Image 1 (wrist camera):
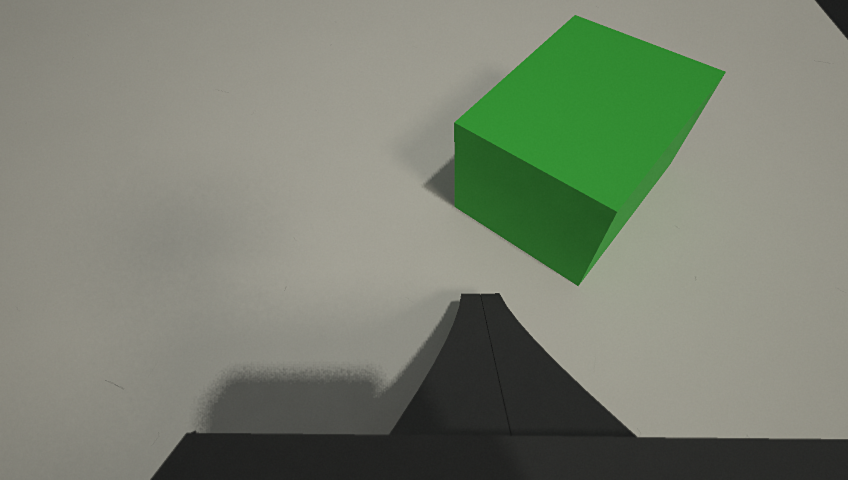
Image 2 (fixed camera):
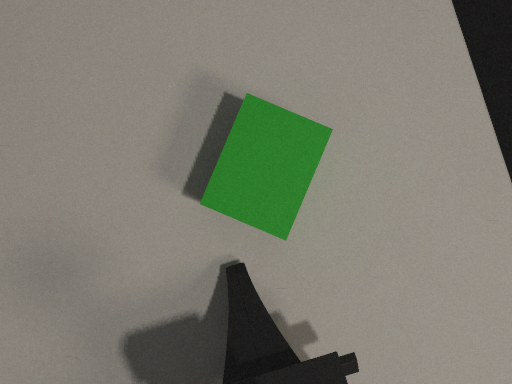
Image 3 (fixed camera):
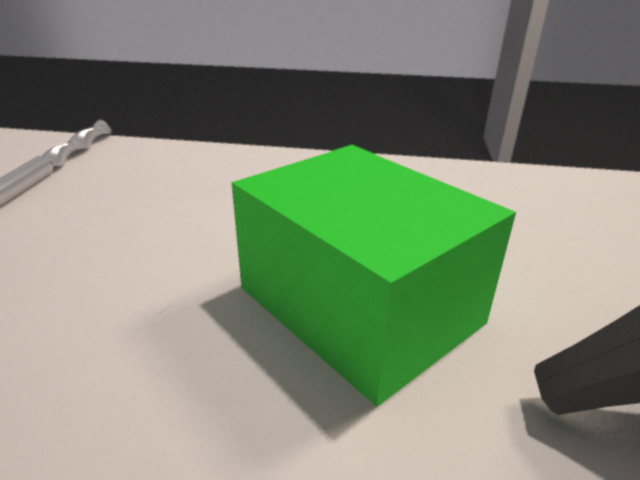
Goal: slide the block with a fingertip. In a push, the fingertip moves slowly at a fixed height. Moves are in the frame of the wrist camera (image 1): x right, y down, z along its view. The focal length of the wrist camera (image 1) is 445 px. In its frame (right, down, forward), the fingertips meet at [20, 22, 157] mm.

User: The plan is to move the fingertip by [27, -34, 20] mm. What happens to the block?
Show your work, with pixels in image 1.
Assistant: The push goes from [480, 301] to [542, 208].
In image 1, it goes mostly up.
The center of mass is at [576, 146]. Projected to the push's height, it's at [568, 172].
The push's line passes through the center of mass.
Pushing up, through the center of mass, slides it with almost no turn.
Answer: It slides along with almost no turn.
